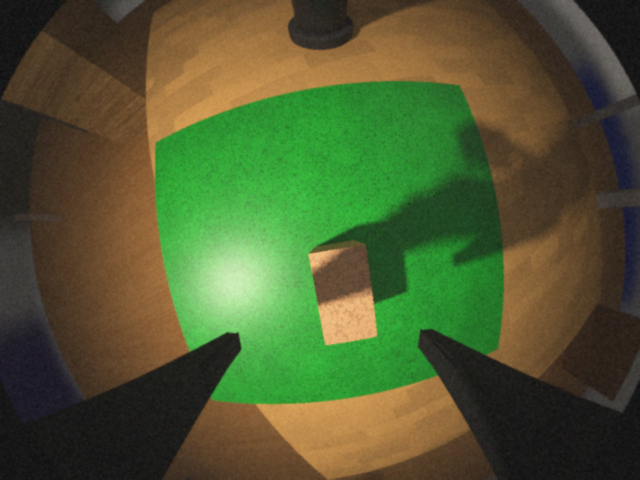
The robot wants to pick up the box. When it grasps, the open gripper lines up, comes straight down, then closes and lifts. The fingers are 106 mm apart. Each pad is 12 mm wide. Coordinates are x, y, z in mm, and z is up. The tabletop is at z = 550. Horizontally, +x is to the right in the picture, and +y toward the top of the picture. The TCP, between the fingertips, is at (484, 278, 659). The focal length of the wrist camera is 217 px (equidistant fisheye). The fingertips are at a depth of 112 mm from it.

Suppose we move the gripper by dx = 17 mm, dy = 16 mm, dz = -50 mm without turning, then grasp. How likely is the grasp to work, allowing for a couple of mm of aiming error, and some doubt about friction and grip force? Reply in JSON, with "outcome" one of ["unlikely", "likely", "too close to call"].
{"outcome": "likely"}

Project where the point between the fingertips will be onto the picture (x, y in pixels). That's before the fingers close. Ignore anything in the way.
(351, 293)

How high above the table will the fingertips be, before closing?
59 mm

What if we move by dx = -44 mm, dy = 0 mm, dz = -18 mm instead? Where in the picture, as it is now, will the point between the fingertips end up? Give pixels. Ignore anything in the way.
(263, 328)

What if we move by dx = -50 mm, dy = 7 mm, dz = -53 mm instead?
(267, 302)
